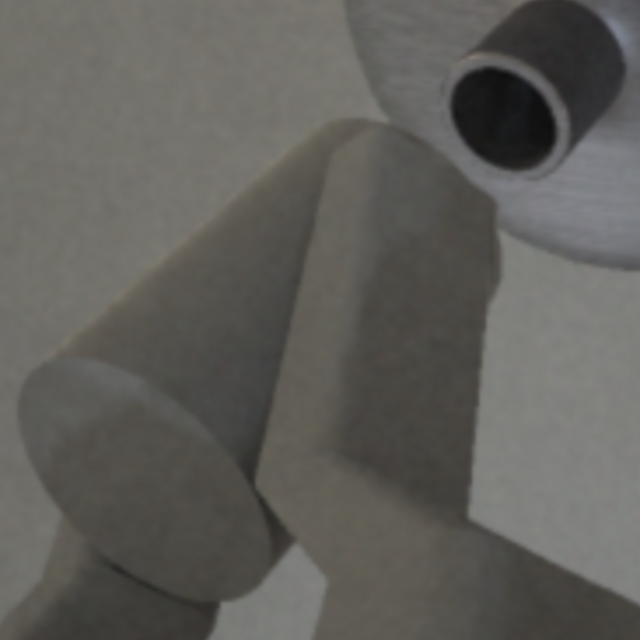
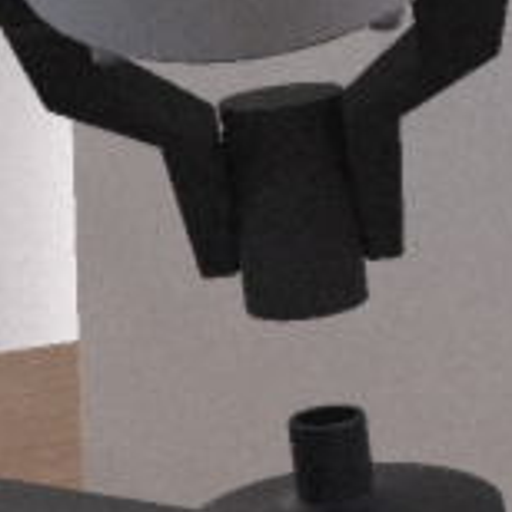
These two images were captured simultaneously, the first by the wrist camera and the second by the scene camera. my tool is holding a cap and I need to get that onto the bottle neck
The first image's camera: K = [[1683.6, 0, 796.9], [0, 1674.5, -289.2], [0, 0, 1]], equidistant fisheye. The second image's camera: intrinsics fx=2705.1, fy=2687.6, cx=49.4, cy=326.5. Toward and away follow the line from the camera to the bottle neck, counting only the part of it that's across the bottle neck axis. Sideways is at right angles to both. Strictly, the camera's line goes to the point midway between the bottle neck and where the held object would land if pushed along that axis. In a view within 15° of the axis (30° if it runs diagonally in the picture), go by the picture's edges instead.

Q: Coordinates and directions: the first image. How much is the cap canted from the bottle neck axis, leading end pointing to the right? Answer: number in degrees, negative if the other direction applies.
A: -0.1
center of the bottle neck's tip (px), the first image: [503, 119]
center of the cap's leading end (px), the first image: [390, 227]
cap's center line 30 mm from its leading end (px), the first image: [142, 482]
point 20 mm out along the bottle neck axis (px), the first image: [376, 251]
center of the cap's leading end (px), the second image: [307, 304]
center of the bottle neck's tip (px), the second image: [326, 416]
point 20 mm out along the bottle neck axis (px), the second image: [308, 282]
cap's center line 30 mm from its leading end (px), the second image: [280, 97]
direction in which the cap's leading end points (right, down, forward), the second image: [0.15, 0.96, 0.25]
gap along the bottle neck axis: 16.7 mm
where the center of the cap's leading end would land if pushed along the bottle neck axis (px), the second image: [322, 415]
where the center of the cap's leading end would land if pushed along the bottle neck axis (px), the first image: [494, 119]
